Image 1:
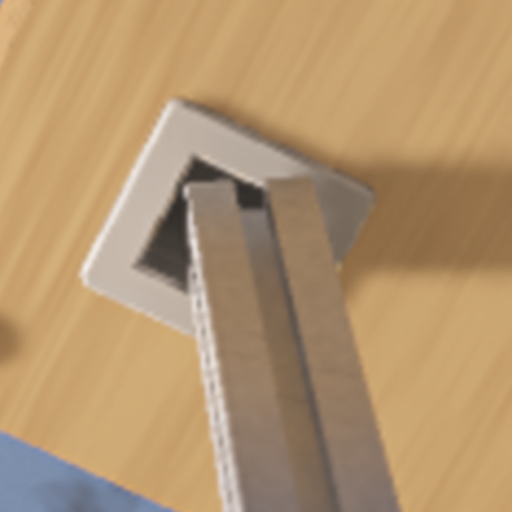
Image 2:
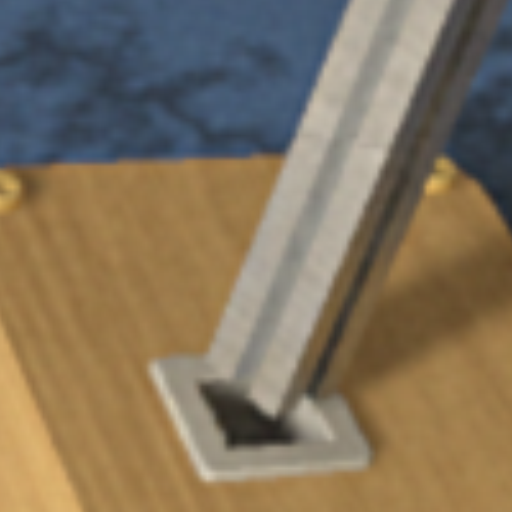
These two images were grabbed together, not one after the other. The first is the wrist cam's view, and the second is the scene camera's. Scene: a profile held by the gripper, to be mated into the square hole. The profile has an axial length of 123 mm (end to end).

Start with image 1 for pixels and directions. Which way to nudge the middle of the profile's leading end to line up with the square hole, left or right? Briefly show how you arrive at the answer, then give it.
Leading end at (250, 234), square hole at (226, 240)
Gap along the axis ≈ 2.0 mm
Pushed straight in, it lands at (251, 225)
Its miss has a component of 22.3 px right
Scale that way ≈ 12.22 px/mm
Offset = 22.3 / 12.22 = 1.8 mm
Answer: Left
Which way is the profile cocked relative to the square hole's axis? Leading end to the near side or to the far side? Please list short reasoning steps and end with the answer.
Leading end at (250, 234)
30 mm back along its center line: (289, 422)
If it were straight, that would be at (221, 400)
The difference has a component of 11.8 px to the far side
At about 12.58 px/mm, that's 11.8 / 12.58 = 0.9 mm
Its tail end leans asin(0.9 / 30) = 2° that way, so its leading end points to the near side
Answer: Near side
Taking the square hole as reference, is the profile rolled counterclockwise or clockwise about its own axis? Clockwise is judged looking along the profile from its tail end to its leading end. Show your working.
Across its leading end, its midline runs from (188, 238) to (311, 230)
Matched to the square hole, that would run from (194, 212) to (305, 256)
So it's rolled about 27° counterclockwise
Answer: Counterclockwise
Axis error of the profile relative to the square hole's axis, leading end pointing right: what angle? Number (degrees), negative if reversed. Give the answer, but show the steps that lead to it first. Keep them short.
Leading end at (250, 234)
30 mm back along its center line: (289, 422)
If it were straight, that would be at (221, 400)
The difference has a component of 71.4 px right
At about 14.25 px/mm, that's 71.4 / 14.25 = 5.0 mm
Its tail end leans asin(5.0 / 30) = 10° that way, so its leading end points left
Answer: -10
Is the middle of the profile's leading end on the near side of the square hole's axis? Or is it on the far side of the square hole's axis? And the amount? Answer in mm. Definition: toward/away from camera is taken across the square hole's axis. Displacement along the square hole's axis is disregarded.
1.8 mm to the near side
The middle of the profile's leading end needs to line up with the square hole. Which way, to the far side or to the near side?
Far side
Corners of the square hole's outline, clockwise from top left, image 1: (195, 158), (315, 215), (256, 321), (138, 265)
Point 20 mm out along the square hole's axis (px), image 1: (205, 345)
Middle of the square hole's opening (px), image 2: (262, 407)
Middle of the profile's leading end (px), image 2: (270, 378)
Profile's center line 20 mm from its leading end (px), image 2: (337, 220)
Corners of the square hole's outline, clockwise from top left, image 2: (196, 377), (294, 370), (329, 438), (230, 446)
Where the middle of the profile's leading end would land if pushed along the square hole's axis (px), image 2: (267, 393)
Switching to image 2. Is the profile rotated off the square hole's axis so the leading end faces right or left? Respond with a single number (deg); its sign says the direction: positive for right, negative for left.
-8
